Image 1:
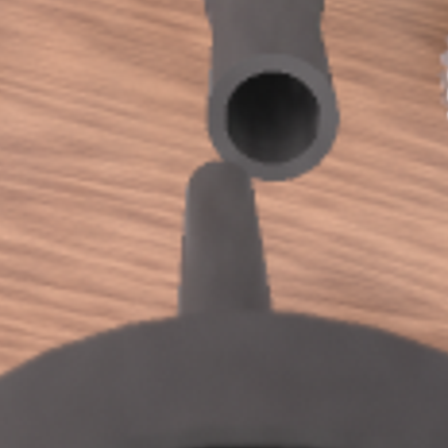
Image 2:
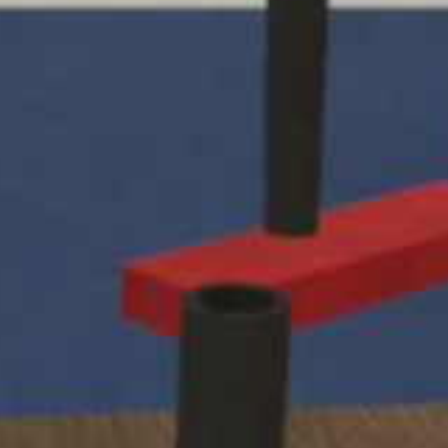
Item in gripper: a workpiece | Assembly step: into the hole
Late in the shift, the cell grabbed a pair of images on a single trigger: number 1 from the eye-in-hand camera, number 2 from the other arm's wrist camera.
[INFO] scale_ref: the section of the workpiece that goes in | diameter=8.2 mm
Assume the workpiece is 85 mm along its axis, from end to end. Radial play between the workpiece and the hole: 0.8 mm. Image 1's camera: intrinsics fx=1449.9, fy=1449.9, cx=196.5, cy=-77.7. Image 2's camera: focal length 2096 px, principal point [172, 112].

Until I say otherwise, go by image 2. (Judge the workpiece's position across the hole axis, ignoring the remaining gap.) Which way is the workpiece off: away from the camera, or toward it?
toward

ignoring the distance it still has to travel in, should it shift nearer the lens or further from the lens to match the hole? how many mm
further from the lens, 2.7 mm

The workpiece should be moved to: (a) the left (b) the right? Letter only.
a

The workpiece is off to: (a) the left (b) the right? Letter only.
b
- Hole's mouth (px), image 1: [272, 118]
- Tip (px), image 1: [219, 192]
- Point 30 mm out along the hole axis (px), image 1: [280, 226]
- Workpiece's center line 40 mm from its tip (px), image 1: [228, 386]
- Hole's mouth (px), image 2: [236, 299]
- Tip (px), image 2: [291, 230]
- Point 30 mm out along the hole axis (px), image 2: [247, 63]
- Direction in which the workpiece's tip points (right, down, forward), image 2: [-0.01, 0.97, 0.23]
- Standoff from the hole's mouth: 10.1 mm
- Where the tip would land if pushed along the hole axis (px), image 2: [287, 309]
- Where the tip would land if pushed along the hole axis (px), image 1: [221, 158]
